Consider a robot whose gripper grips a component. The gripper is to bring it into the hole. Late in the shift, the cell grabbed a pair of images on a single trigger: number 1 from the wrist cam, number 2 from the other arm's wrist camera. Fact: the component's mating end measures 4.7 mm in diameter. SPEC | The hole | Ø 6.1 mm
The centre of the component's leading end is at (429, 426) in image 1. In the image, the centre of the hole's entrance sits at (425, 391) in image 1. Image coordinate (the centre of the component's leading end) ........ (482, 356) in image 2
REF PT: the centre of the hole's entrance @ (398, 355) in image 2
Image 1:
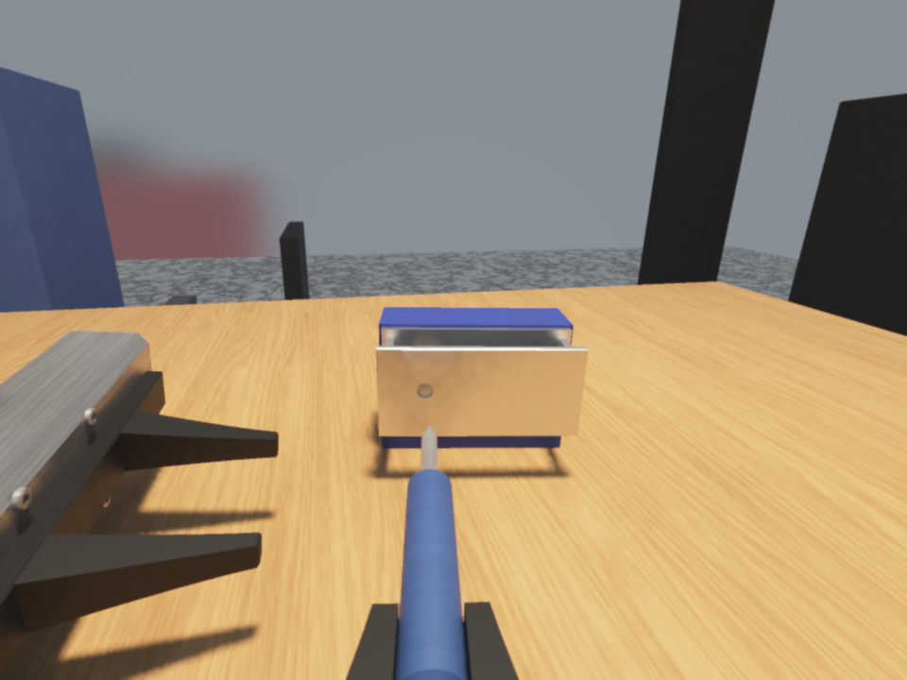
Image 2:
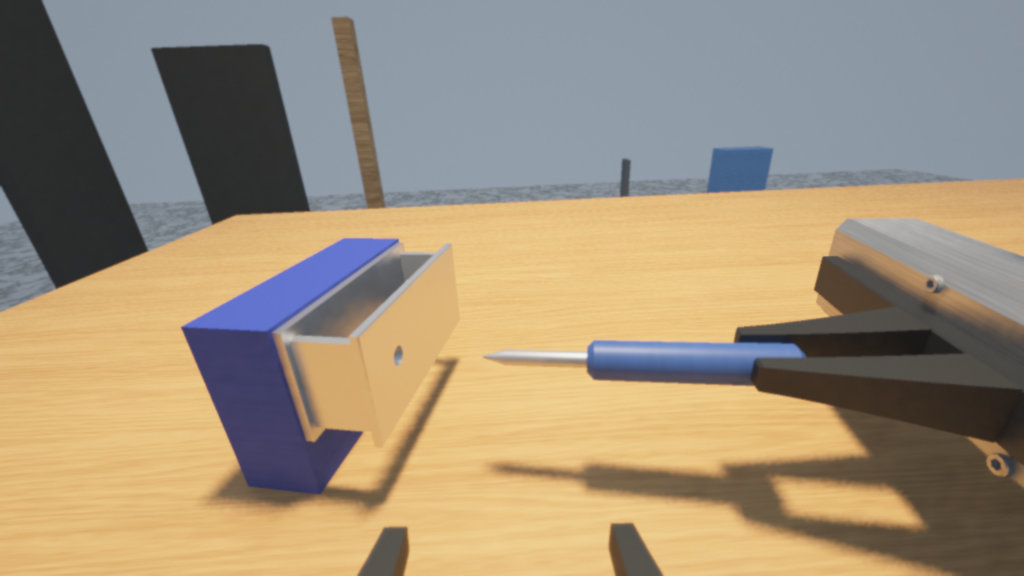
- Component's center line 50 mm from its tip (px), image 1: (430, 538)

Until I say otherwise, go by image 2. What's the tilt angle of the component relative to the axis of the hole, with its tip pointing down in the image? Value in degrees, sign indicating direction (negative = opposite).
1.4

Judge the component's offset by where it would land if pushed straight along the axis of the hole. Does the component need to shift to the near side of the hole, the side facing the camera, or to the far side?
near

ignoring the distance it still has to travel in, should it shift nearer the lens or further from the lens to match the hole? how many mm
nearer the lens, 1 mm
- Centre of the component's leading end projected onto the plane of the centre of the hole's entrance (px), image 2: (400, 352)
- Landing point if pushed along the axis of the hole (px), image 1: (428, 390)
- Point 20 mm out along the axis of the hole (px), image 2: (462, 359)
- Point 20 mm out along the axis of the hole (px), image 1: (424, 418)
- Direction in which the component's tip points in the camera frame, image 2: [-0.99, 0.00, 0.16]
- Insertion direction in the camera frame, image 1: [-0.03, -0.33, 0.94]
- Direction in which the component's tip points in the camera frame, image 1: [-0.04, -0.30, 0.95]
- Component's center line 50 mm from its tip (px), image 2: (659, 361)
